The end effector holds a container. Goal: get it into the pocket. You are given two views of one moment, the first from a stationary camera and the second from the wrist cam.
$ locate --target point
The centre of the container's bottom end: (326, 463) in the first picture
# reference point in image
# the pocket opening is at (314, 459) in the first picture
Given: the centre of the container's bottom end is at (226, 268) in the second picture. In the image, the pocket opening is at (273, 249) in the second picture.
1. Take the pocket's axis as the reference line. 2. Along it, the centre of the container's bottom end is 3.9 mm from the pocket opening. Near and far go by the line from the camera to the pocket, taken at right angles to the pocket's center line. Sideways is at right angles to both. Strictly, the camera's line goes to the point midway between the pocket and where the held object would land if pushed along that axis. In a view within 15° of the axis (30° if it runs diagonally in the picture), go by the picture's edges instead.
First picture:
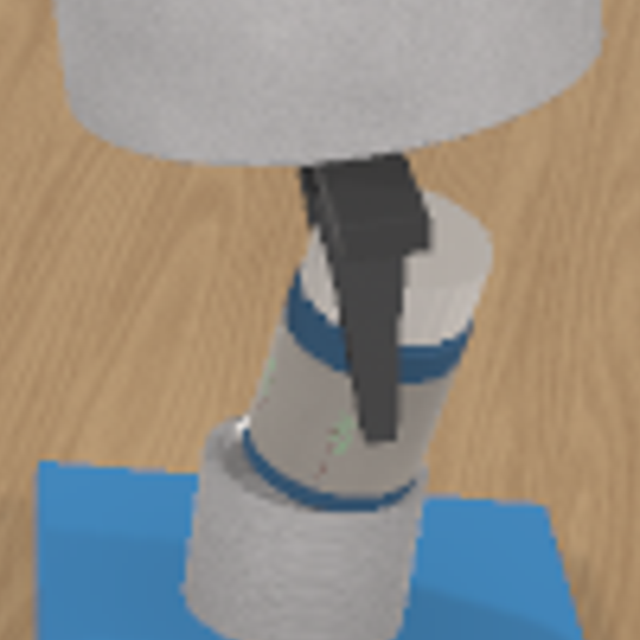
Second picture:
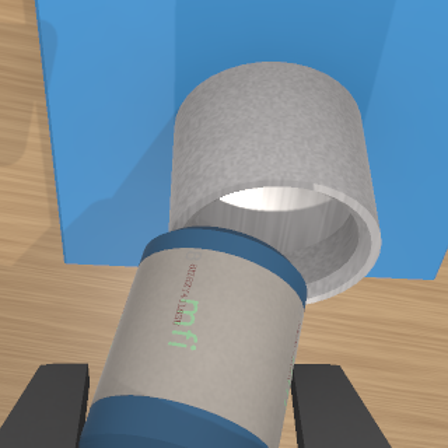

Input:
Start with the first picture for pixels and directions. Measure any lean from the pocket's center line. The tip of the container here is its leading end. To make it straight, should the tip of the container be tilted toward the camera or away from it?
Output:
The tip should be tilted 12° toward the camera.
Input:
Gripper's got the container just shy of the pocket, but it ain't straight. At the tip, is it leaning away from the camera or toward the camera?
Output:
Away
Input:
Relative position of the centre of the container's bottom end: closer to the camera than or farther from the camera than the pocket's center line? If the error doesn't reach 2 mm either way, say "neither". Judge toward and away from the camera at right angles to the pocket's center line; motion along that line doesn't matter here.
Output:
Closer
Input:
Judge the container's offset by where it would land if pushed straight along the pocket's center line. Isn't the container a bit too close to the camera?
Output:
Yes
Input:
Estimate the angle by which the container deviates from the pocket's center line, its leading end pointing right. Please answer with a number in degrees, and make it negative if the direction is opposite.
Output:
-7
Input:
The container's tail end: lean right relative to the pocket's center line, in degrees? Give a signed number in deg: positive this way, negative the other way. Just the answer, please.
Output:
7
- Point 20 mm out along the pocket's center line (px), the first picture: (331, 356)
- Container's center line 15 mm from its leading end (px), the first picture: (349, 397)
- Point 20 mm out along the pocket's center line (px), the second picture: (279, 351)
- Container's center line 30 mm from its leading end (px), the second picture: (181, 436)
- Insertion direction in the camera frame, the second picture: [0.03, -0.71, 0.71]
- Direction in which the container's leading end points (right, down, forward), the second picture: [0.25, -0.74, 0.62]
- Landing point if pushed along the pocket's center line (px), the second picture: (226, 249)
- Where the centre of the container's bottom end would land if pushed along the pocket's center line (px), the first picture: (322, 483)
